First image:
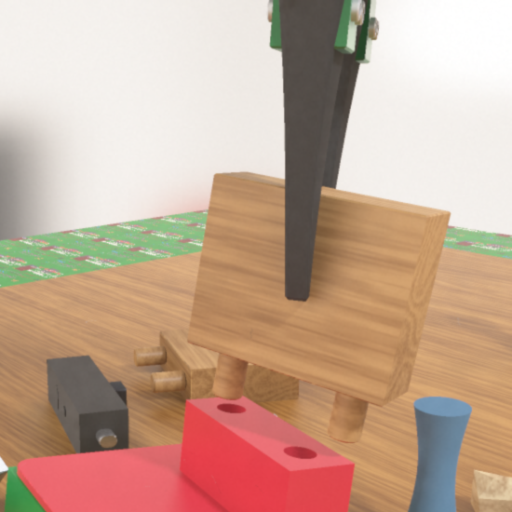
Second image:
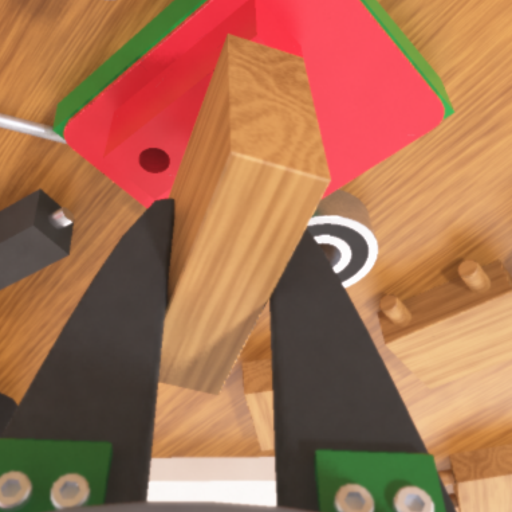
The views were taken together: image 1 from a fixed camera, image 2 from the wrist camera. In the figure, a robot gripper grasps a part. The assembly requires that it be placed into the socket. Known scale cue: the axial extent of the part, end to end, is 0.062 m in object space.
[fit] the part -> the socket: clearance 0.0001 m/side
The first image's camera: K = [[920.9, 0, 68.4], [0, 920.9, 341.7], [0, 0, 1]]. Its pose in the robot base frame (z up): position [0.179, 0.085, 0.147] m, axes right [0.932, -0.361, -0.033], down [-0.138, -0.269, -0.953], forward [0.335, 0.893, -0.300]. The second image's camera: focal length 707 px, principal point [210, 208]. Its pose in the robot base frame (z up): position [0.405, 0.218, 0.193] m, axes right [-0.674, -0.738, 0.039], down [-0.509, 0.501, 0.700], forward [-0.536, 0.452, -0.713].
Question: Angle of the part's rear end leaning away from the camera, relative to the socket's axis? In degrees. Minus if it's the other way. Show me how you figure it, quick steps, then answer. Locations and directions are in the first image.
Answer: If it were straight, the part would be seen about 71° from end-on
It's seen about 70° from end-on
Its rear end leans 71 - 70 = 1° nearer to the camera, so its leading end points further from the camera
Answer: -1
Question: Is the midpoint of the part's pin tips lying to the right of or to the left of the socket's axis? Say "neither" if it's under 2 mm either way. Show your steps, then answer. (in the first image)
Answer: Leading end at [282, 415], socket at [263, 429]
Gap along the axis ≈ 7.0 mm
Pushed straight in, it lands at [279, 439]
Its miss has a component of 17.2 px to the right
Scale that way ≈ 3.62 px/mm
Offset = 17.2 / 3.62 = 4.8 mm
Answer: right
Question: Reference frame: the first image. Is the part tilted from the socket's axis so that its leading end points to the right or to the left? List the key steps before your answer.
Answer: Leading end at [282, 415]
50 mm back along its center line: [318, 238]
If it were straight, that would be at [305, 236]
The difference has a component of 13.3 px to the right
At about 3.94 px/mm, that's 13.3 / 3.94 = 3.4 mm
Its rear end leans asin(3.4 / 50) = 4° that way, so its leading end points to the left
Answer: left
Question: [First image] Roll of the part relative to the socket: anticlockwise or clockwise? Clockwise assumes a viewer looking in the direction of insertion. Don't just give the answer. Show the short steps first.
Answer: Across its leading end, its midline runs from [214, 390] to [358, 442]
Matched to the socket, that would run from [241, 386] to [331, 449]
So it's rolled about 29° anticlockwise
Answer: anticlockwise
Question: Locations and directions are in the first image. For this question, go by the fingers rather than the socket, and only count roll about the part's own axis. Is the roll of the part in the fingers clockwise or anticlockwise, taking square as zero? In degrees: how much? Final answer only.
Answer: clockwise, 17 degrees
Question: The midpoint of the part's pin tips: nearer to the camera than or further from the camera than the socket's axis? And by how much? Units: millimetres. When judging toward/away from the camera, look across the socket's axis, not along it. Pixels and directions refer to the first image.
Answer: nearer, 6.3 mm
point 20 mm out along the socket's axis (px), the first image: [271, 362]
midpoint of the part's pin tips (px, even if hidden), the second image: [222, 122]
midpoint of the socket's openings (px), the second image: [201, 125]
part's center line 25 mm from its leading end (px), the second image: [222, 177]
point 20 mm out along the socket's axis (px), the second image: [198, 170]
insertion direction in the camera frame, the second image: [0.02, -0.65, 0.76]
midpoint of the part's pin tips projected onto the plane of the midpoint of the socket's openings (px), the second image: [222, 107]
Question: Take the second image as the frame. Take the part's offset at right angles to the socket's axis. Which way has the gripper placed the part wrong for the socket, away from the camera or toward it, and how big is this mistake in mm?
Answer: Toward the camera, 5.7 mm.
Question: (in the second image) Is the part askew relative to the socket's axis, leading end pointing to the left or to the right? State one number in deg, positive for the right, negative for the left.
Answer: -1
